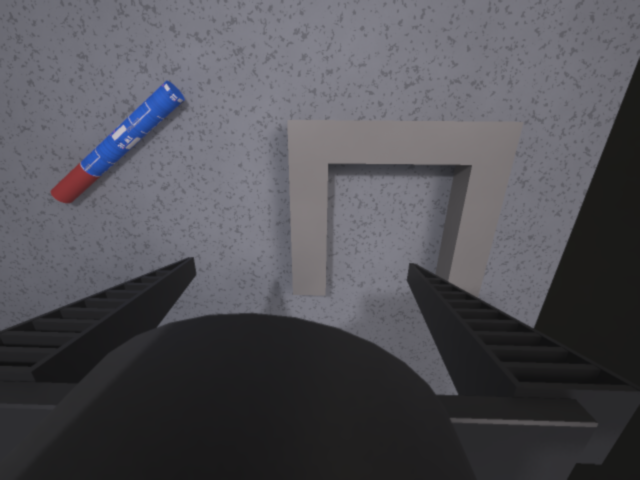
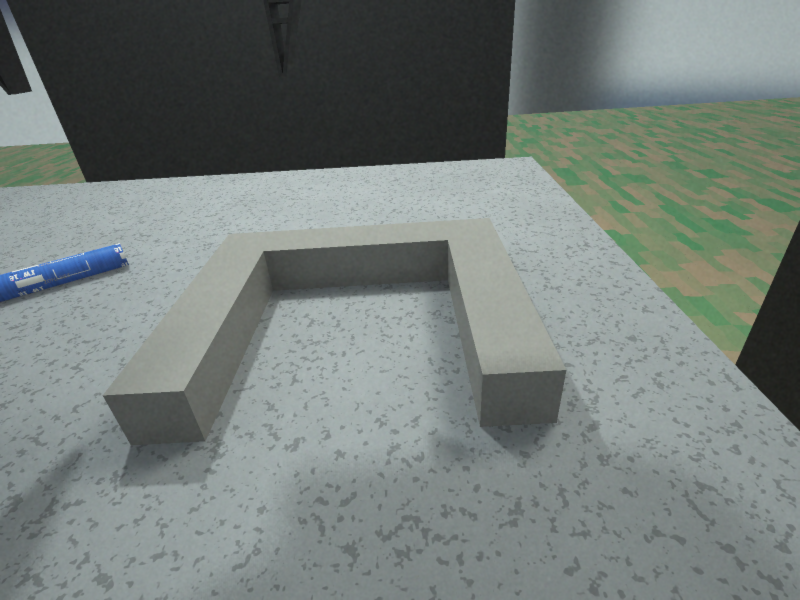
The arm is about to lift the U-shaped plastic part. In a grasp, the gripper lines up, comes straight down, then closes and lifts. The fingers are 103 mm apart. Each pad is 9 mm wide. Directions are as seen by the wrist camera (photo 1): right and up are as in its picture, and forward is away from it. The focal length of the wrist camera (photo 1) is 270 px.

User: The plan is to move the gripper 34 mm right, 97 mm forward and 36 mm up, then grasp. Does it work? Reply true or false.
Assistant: true
